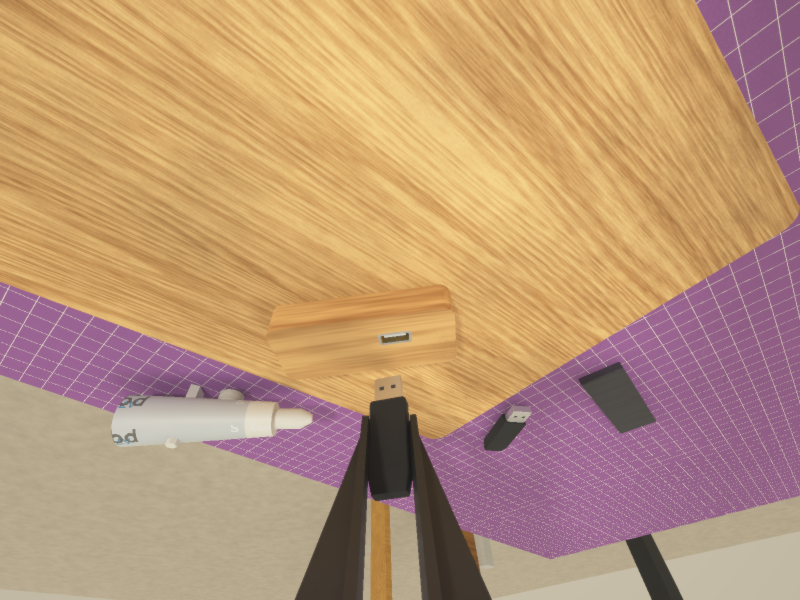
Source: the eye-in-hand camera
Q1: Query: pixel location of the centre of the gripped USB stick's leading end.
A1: x=388, y=379
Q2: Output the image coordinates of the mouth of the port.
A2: x=395, y=338
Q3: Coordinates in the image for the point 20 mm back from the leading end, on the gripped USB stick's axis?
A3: x=389, y=419
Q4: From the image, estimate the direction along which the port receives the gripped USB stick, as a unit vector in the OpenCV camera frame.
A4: [-0.05, -0.66, 0.75]
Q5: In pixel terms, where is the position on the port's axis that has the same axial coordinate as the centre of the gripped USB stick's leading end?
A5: x=395, y=352
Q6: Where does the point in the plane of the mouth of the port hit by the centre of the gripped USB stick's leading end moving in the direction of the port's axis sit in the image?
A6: x=388, y=364
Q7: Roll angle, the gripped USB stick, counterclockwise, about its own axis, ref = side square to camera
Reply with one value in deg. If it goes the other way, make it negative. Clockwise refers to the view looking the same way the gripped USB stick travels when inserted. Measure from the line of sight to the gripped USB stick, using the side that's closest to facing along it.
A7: 15
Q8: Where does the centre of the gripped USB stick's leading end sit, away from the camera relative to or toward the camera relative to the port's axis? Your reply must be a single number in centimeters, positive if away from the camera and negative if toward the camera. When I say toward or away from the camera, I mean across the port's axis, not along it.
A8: 1.83
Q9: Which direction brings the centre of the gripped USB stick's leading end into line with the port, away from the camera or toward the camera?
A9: toward
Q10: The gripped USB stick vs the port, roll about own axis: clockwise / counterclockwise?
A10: counterclockwise
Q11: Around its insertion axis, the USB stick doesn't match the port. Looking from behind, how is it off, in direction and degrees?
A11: Counter-clockwise by 7°
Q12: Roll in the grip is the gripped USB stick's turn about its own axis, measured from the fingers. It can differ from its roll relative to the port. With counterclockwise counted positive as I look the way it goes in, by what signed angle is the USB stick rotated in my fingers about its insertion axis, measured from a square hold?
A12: 15°
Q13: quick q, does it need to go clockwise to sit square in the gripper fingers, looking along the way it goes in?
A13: yes
